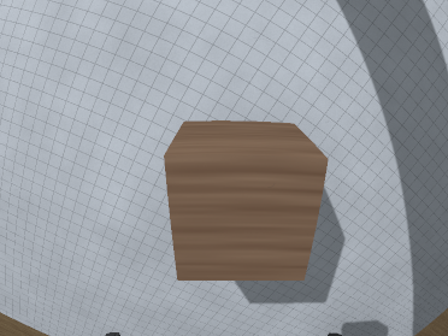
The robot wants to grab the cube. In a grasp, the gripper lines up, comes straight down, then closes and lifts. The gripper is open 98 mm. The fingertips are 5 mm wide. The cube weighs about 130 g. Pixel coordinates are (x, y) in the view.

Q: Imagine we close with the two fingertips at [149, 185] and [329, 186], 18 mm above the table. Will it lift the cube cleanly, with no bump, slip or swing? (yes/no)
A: yes
